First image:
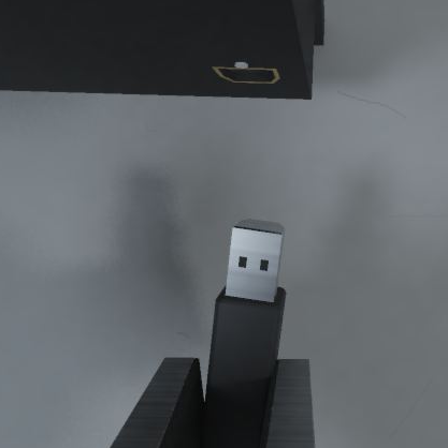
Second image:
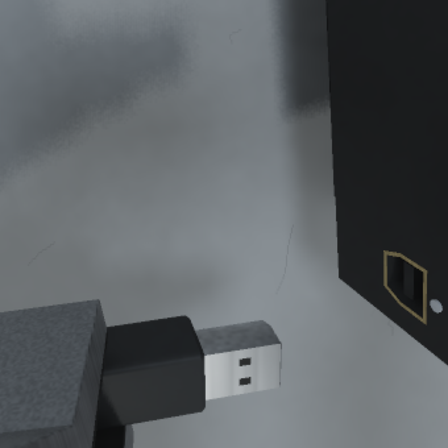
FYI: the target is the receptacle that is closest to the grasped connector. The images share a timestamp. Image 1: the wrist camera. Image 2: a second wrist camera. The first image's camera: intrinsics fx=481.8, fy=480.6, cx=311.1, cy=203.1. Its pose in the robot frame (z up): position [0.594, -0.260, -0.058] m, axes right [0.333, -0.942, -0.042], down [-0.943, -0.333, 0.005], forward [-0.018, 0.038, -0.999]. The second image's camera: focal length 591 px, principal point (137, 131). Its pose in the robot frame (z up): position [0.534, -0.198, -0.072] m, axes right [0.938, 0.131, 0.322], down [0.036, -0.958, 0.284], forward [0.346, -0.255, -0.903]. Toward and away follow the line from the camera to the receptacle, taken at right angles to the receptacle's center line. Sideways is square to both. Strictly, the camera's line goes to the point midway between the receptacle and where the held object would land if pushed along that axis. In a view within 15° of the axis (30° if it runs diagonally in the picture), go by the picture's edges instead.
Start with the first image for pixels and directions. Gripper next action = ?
Swing the grasped connector's rear end 4° right and 10° to the near side, pivoting on its leading end. Shift the grasped connector 0.29 cm left. Then guide it straight in.
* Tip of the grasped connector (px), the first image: (261, 224)
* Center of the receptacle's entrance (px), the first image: (249, 75)
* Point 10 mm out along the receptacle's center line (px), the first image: (246, 135)
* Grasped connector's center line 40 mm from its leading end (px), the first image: (235, 438)
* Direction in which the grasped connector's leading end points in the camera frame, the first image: [0.14, -0.98, -0.17]
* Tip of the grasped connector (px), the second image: (272, 349)
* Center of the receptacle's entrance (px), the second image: (404, 282)
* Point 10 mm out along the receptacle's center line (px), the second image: (352, 302)
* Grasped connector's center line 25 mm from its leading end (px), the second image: (111, 375)
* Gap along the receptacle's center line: 2.49 cm
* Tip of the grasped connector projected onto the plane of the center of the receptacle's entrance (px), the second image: (404, 297)
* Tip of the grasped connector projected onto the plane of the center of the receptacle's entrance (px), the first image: (266, 76)

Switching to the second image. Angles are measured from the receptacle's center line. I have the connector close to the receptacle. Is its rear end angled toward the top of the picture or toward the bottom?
Top

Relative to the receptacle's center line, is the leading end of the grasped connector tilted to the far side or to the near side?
Near side

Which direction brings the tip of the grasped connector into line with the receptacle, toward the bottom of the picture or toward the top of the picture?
Up

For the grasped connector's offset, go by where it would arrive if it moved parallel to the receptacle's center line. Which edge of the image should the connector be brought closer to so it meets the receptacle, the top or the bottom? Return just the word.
top
